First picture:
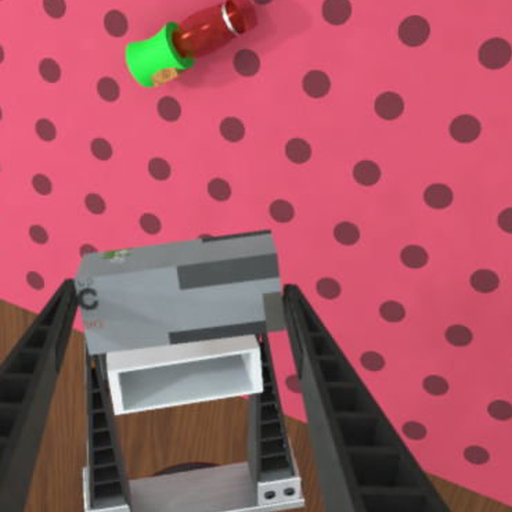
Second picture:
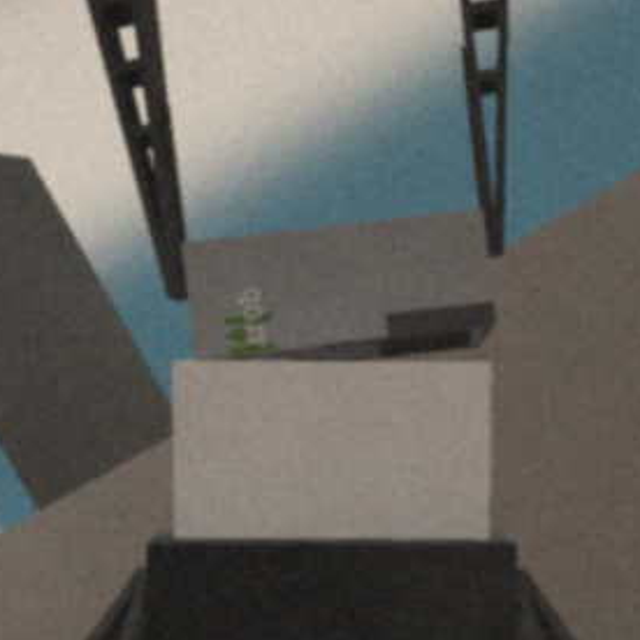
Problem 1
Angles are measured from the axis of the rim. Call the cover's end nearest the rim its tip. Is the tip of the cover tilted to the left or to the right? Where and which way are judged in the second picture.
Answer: The tip is tilted to the right.

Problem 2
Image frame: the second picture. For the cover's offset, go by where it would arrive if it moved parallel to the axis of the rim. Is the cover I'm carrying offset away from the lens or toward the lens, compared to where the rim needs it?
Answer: It's offset away from the lens.

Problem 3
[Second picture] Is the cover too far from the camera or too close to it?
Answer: Too far from the camera, by 34.7 mm.

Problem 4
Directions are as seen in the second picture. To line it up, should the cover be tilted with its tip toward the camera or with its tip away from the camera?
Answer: Tilt it 5° with its tip away from the camera.

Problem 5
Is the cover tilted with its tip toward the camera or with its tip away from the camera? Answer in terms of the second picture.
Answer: It's tilted 5° with its tip toward the camera.

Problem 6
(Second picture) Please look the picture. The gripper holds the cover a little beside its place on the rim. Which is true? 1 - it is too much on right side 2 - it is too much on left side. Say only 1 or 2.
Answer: 1

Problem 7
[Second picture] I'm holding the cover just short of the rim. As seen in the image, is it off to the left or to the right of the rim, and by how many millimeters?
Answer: To the right, 1.9 mm
